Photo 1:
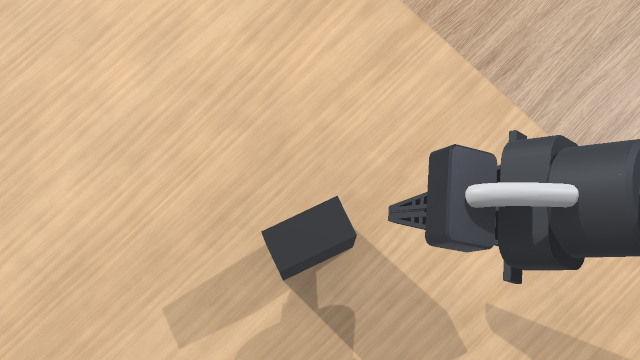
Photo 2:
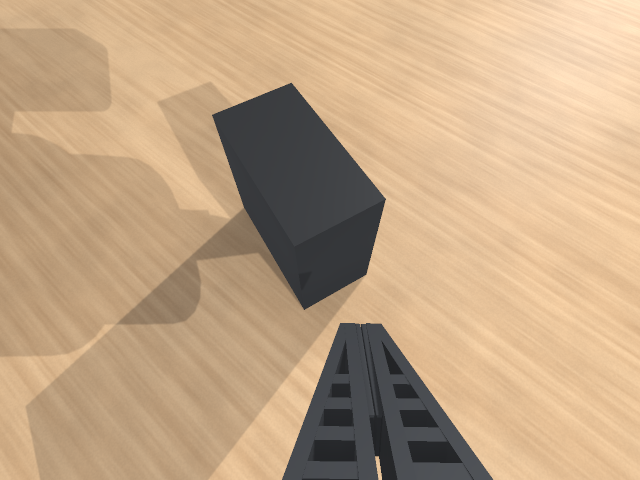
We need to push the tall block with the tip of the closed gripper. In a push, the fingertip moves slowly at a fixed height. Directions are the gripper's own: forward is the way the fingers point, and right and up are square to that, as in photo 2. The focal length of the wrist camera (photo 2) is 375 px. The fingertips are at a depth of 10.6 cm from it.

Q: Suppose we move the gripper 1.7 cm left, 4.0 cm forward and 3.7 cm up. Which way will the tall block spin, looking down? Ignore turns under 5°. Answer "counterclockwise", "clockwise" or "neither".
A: neither

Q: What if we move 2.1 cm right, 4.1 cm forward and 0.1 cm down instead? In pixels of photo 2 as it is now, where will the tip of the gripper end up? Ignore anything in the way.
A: (405, 279)

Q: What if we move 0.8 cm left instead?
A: (332, 339)
